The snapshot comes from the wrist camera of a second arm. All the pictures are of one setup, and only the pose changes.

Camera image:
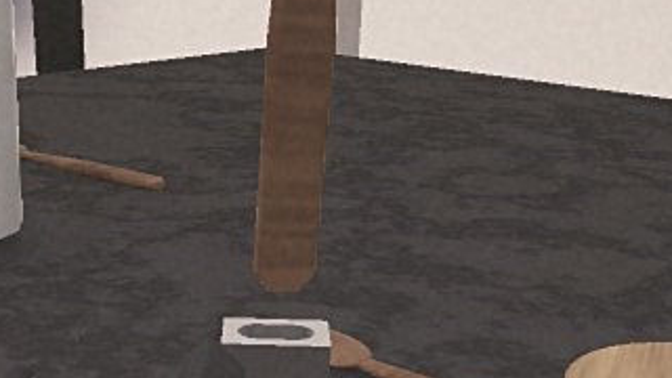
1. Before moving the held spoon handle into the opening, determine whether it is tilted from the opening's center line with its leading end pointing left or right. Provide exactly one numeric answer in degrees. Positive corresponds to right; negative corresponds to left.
-2
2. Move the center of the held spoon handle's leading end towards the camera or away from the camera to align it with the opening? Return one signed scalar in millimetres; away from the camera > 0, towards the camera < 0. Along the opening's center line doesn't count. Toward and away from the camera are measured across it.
-4.9
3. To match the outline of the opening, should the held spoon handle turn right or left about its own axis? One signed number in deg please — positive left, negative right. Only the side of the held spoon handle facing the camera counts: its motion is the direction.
9
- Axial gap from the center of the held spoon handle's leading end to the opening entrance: 8.2 mm

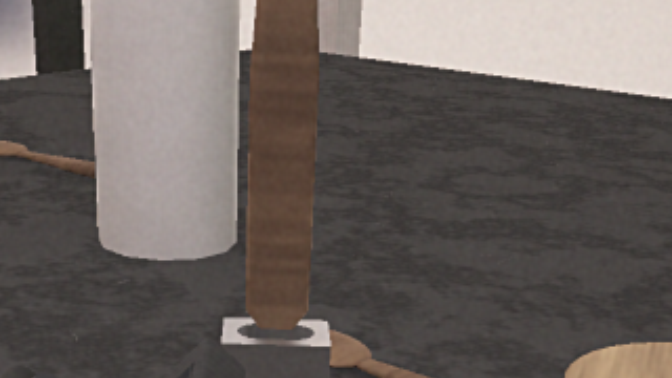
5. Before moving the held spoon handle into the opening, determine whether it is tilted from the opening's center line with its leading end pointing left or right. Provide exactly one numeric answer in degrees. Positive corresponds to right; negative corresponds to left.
0
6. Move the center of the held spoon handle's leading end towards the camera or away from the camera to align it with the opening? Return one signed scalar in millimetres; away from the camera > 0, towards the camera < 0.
0.0
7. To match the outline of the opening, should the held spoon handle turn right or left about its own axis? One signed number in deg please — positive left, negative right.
0
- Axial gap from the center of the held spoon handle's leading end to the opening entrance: 1.3 mm

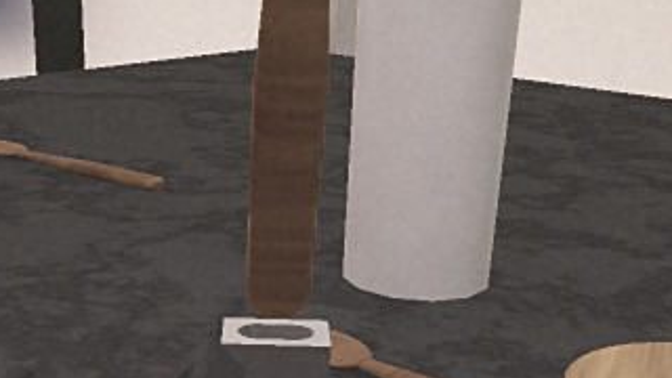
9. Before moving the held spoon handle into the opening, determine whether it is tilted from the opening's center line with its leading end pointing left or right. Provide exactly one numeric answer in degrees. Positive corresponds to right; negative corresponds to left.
-1
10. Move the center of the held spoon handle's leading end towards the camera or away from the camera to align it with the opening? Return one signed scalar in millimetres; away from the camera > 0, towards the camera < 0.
1.8
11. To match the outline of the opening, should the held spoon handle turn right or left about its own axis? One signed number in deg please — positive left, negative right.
2
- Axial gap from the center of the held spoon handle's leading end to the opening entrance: 5.1 mm

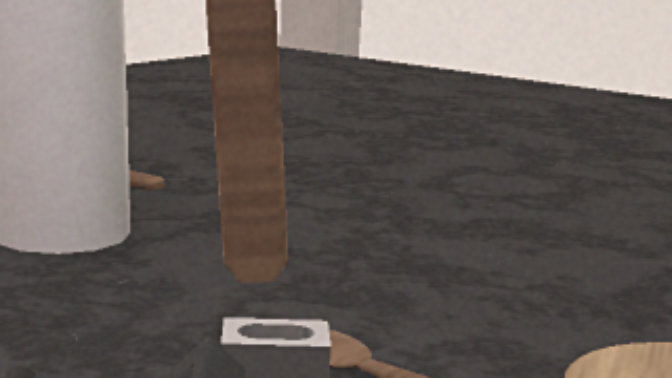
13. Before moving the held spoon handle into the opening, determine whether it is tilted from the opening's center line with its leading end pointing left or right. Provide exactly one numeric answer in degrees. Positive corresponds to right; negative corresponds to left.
5
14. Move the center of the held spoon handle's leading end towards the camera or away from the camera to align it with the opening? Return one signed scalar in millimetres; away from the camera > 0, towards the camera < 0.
1.5
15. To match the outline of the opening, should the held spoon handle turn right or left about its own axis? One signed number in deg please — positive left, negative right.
-2
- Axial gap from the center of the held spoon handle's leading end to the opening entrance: 12.1 mm

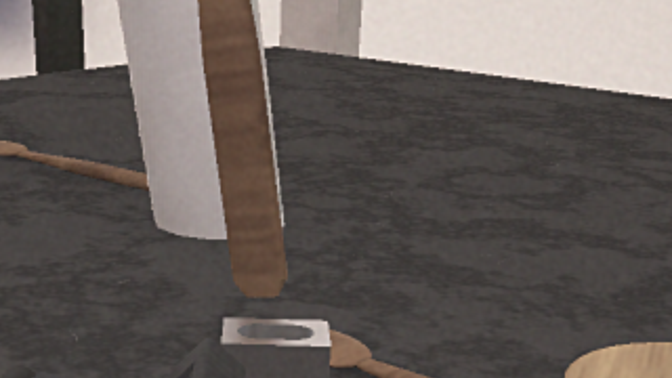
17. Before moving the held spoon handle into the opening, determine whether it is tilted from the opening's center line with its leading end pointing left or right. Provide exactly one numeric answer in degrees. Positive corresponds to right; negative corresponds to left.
9
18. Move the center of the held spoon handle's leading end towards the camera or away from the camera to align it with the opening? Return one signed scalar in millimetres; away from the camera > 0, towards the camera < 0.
-18.4
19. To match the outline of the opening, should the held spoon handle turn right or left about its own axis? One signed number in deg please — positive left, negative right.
-27
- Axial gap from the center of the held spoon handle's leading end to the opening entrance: 1.8 mm

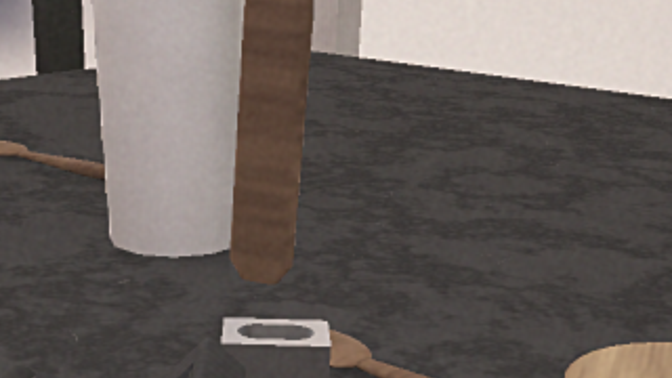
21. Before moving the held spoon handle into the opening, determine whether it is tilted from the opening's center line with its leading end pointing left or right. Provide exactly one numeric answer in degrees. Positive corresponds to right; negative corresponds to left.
-2
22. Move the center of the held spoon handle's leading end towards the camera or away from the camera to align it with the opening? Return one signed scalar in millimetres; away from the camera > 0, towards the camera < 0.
3.6
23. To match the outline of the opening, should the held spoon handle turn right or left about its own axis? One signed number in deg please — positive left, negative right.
-20
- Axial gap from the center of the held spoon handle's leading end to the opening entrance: 12.8 mm

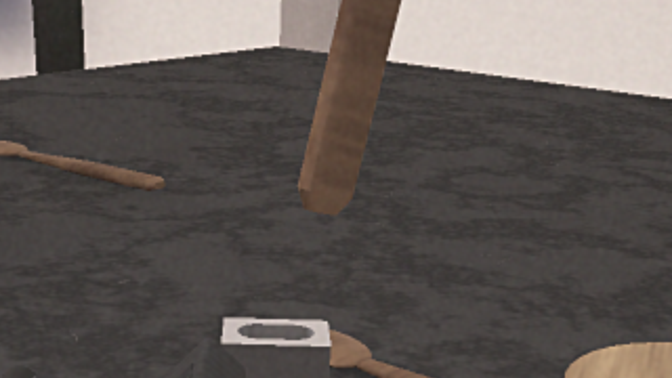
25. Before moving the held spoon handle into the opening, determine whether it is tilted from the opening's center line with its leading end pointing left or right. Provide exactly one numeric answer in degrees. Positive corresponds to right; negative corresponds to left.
-11
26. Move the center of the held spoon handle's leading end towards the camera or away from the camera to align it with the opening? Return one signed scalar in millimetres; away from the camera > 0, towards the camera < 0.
1.0
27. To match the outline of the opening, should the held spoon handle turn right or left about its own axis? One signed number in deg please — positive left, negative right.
40
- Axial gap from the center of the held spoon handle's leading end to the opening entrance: 27.0 mm

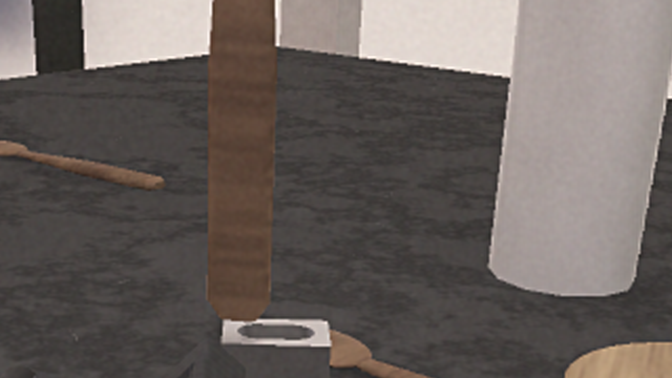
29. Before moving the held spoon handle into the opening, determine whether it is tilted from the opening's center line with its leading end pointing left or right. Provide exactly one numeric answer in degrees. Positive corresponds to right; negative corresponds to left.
0
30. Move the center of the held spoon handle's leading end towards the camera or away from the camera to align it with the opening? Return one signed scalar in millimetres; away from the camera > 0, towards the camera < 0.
-0.2
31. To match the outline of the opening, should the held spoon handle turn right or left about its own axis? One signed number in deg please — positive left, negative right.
-9
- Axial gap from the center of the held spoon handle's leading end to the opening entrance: 2.7 mm
